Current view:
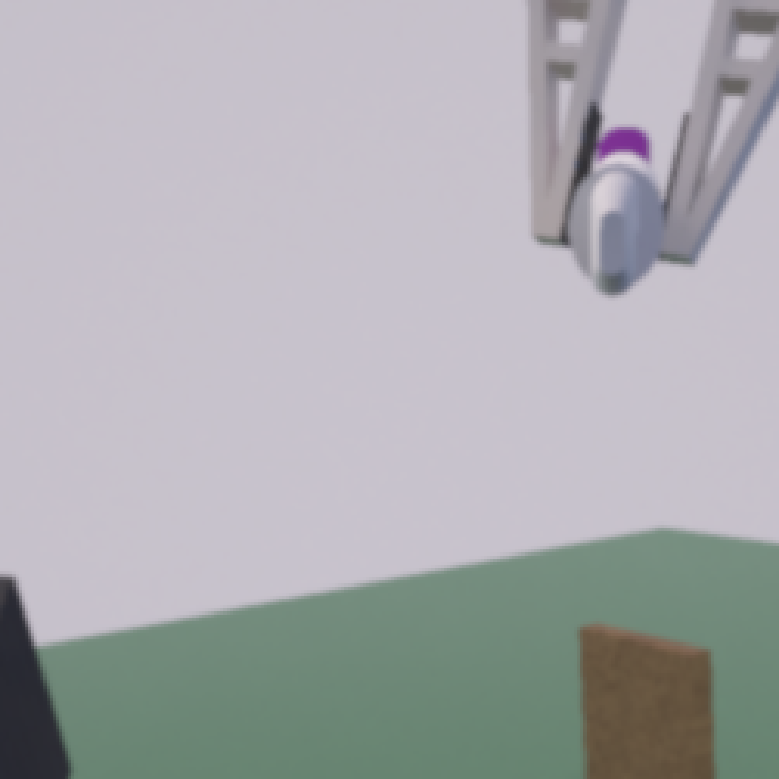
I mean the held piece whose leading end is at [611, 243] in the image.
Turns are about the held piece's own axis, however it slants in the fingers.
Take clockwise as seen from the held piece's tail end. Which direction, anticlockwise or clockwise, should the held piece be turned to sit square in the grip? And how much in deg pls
7° anticlockwise

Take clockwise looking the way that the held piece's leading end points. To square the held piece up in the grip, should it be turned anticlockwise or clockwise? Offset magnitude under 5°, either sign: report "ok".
Anticlockwise
